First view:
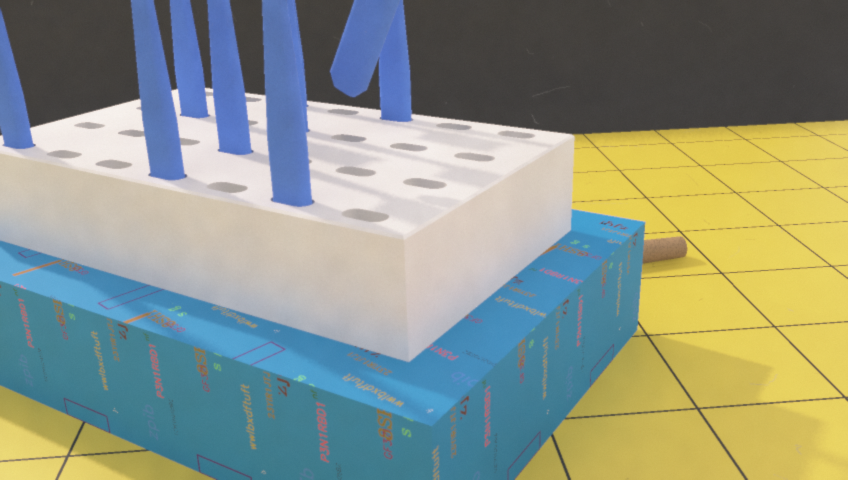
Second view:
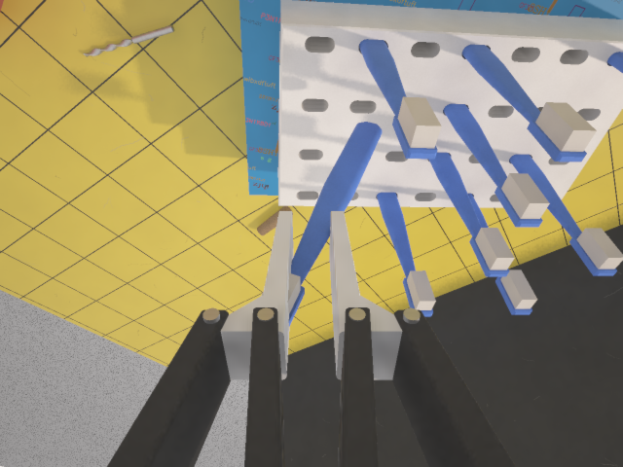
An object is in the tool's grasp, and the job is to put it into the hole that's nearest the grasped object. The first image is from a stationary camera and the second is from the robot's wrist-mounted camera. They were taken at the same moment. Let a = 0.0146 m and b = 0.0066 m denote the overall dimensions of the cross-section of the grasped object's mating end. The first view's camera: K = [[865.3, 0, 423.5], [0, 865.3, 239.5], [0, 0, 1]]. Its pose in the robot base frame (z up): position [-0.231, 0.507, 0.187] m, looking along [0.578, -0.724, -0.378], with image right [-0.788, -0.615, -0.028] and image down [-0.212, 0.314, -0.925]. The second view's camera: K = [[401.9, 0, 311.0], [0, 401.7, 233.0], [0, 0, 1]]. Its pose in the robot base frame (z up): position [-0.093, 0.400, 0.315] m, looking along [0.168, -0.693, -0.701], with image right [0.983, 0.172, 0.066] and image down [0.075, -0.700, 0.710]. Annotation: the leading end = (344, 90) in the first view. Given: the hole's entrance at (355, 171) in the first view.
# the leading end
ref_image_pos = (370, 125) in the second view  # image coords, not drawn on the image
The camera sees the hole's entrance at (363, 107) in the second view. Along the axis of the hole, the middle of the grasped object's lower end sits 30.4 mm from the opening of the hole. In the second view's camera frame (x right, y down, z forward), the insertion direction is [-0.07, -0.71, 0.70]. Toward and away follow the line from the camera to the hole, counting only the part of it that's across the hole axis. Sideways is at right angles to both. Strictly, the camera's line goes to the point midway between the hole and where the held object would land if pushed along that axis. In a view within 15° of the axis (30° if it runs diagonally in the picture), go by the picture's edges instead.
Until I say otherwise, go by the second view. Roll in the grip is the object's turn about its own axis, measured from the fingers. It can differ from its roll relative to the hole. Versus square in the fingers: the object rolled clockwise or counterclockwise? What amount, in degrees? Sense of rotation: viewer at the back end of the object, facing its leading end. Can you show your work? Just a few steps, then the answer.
Across its leading end, its midline runs from (363, 123) to (378, 127)
Square in the fingers, that would run from (363, 124) to (378, 127)
So it's rolled about 2° clockwise
Answer: clockwise, 2 deg
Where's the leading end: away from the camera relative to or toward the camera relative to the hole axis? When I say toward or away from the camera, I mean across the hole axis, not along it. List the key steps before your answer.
The second view: leading end at (370, 125), hole at (363, 107)
The first view: leading end at (344, 90), hole at (355, 171)
Let g be the gap along the axis, d the offset away from the second view's camera, and s the offset to the right in the second view
s ≈ 0.9 mm
In the second view it looks 10.6 mm out along the axis: 0.5 g + 0.87 d = 10.6
In the first view it looks 27.6 mm out along the axis: 0.95 g + 0.29 d + 0.06 s = 27.6
Solving: g = 30.7 mm, d = -5.4 mm
Answer: toward
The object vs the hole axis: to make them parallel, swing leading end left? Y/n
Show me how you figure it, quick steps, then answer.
Leading end at (370, 125)
50 mm back along its center line: (342, 182)
If it were straight, that would be at (389, 183)
The difference has a component of 44.3 px left
At about 2.21 px/mm, that's 44.3 / 2.21 = 20.0 mm
Its back end leans asin(20.0 / 50) = 24° that way, so its leading end points right
Answer: yes
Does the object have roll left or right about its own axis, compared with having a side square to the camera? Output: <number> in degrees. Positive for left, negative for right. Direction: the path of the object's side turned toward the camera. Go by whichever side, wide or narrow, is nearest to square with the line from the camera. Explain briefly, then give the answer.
Across its leading end, its midline runs from (363, 123) to (378, 127)
Square to the camera, that would run from (363, 122) to (378, 129)
So it's rolled about 15° left
Answer: +15
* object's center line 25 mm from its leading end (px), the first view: (369, 23)
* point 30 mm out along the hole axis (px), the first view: (350, 88)
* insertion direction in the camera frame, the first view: [0.03, 0.93, 0.38]
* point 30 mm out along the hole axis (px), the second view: (371, 133)
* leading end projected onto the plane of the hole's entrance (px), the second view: (362, 99)
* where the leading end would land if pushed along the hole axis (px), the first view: (350, 175)
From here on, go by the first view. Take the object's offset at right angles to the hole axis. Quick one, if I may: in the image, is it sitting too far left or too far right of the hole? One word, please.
left
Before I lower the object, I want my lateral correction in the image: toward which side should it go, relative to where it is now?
The right.
